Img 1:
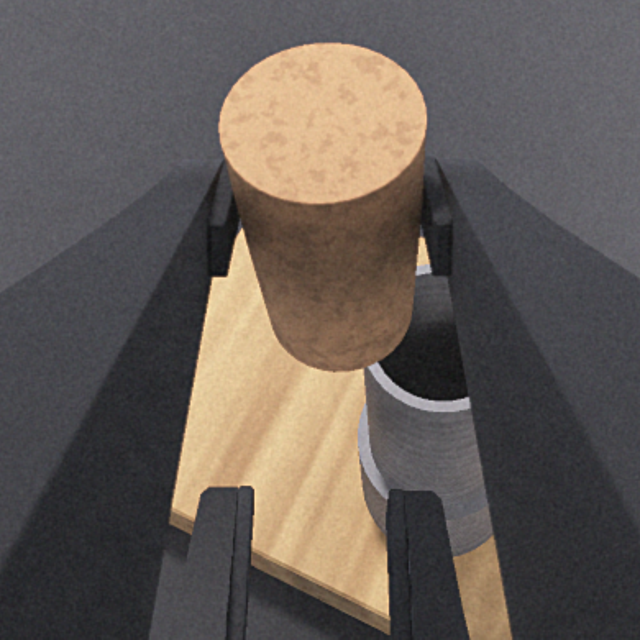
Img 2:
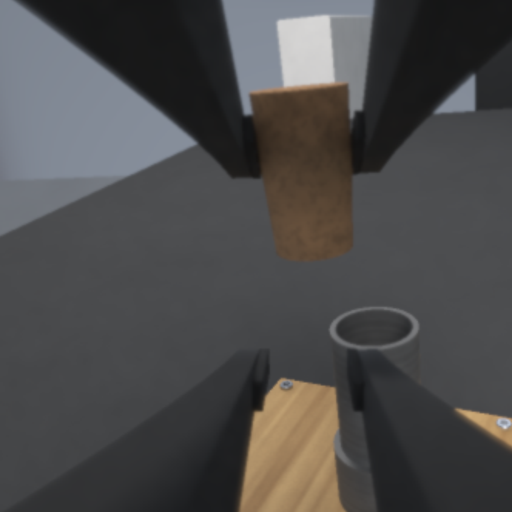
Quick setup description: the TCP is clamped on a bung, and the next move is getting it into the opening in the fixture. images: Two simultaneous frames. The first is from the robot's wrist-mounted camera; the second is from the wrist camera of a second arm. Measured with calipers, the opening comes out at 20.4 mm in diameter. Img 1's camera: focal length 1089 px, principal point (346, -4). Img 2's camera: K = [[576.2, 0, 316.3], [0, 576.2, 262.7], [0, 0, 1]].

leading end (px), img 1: (340, 304)
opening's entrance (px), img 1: (440, 334)
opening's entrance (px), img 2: (373, 326)
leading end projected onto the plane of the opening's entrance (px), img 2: (324, 349)
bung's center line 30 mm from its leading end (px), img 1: (326, 152)
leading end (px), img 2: (314, 248)
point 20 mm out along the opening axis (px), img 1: (442, 263)
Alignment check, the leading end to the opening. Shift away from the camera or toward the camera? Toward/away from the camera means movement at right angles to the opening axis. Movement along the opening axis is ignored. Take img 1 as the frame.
away
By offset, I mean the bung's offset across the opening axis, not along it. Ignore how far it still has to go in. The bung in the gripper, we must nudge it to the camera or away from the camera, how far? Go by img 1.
Away from the camera, 9.6 mm.
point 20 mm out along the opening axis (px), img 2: (369, 256)
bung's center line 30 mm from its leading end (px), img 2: (301, 115)
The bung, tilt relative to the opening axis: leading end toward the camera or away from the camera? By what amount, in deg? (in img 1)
toward, 2 deg
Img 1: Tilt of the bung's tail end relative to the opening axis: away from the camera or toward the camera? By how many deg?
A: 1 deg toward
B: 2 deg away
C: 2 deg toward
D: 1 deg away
B
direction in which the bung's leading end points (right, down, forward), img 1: [0.05, 0.73, 0.69]
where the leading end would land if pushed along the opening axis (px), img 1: (350, 399)
